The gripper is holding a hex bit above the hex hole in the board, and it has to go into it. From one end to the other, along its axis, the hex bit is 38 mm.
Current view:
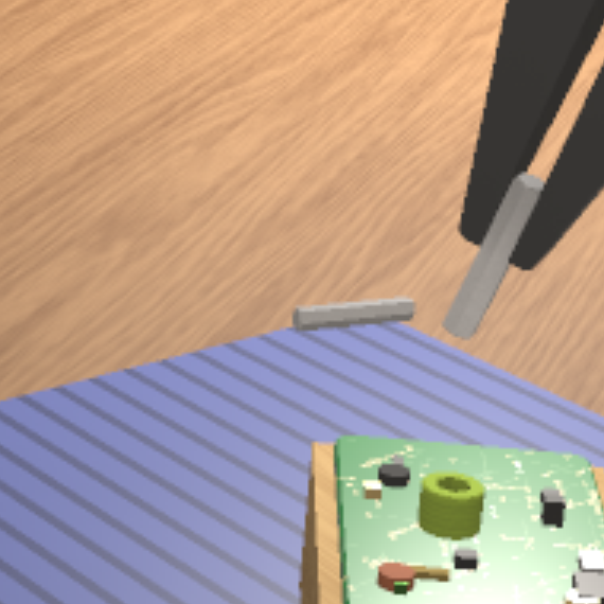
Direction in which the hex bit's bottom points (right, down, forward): [-0.23, 0.82, 0.53]
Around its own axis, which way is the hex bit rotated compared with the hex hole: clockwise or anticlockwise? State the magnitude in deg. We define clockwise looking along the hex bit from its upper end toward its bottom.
Unclear from this view: somewhere between 56° clockwise and 15° clockwise. I'd look again from closer, or from another side.
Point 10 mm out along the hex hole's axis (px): x=458, y=442
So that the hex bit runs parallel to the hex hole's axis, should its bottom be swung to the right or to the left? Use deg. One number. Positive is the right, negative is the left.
17
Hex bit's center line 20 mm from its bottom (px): x=496, y=253
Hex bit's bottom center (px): x=457, y=330
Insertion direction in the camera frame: [0.01, 0.94, 0.35]
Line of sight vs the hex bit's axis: 62°
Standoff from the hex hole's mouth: 35.7 mm
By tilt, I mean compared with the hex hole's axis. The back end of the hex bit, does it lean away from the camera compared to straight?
No
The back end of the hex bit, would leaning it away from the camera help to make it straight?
Yes
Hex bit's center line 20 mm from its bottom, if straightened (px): x=468, y=241
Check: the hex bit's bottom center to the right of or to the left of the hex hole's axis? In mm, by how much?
2.6 mm left
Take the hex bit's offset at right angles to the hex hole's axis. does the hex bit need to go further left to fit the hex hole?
no
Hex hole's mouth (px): x=453, y=484
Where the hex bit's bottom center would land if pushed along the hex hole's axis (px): x=440, y=482
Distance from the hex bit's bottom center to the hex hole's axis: 2.6 mm
